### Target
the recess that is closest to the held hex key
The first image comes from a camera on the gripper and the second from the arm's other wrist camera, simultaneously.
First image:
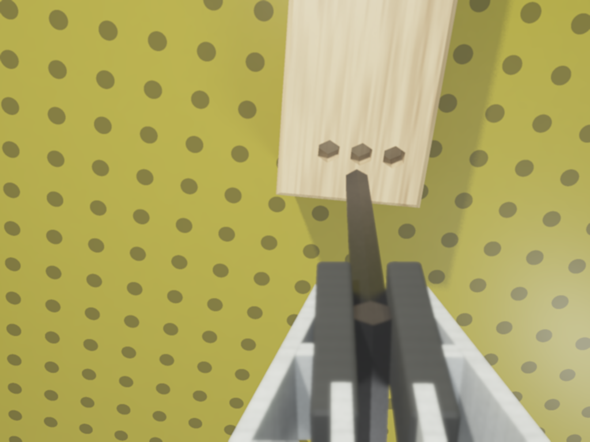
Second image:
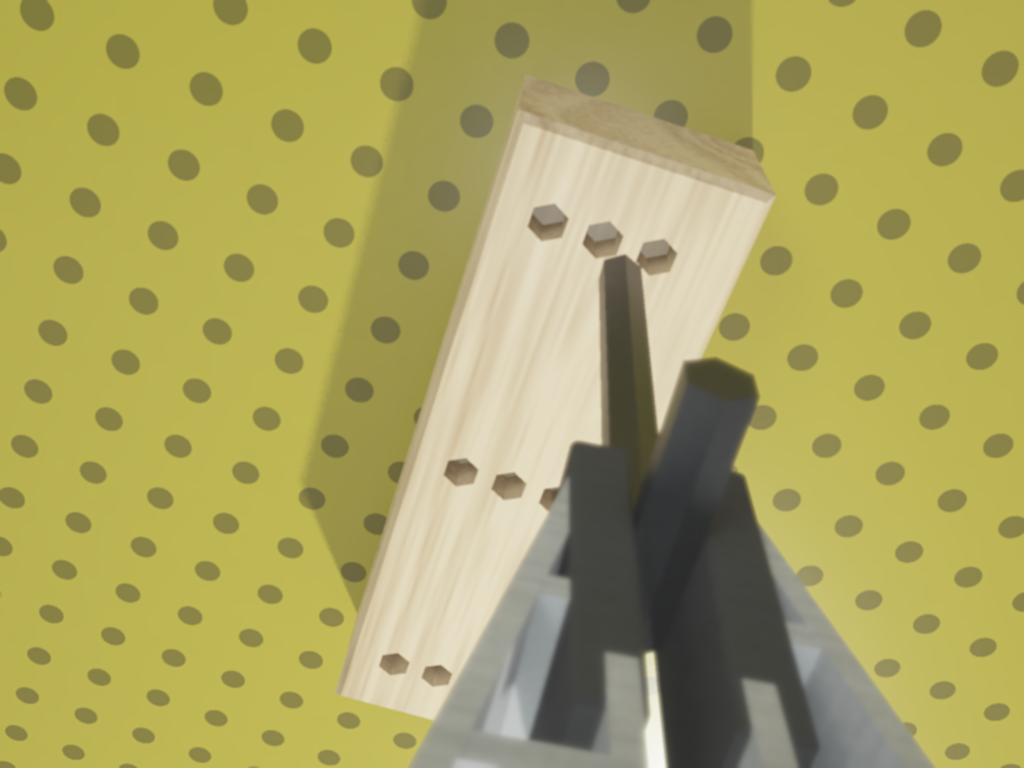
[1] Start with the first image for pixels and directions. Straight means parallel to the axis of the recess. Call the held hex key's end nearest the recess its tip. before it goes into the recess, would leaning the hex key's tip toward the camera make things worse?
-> no

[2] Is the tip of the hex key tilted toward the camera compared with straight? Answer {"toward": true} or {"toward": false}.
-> {"toward": false}

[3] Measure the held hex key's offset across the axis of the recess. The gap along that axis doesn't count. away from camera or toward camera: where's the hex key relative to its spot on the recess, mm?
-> away from camera, 1 mm

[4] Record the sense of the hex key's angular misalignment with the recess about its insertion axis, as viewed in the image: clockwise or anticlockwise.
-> anticlockwise

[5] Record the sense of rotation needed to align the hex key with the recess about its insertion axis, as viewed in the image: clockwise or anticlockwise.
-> clockwise

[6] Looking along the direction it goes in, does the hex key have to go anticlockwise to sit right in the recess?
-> No

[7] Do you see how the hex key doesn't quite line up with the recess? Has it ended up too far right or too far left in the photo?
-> It's ended up too far left.
